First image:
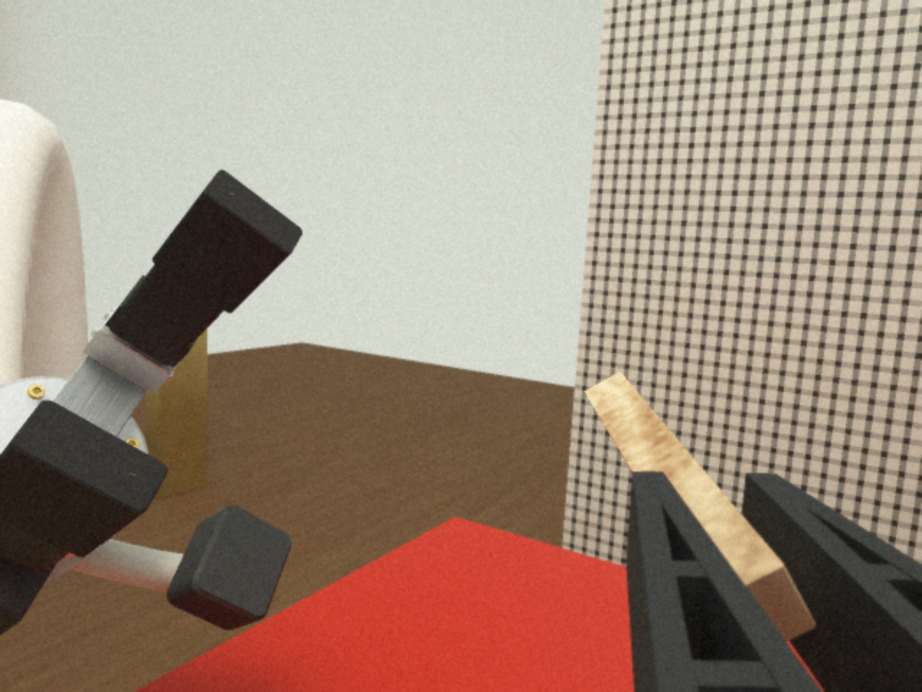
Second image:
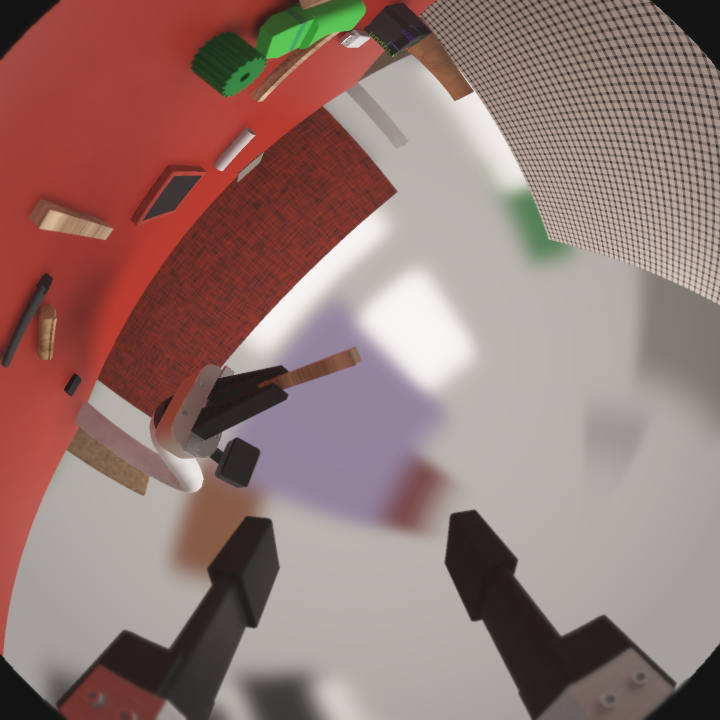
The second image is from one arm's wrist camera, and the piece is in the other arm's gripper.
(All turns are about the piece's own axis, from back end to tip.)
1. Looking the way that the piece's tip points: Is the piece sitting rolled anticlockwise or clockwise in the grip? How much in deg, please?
anticlockwise, 32°
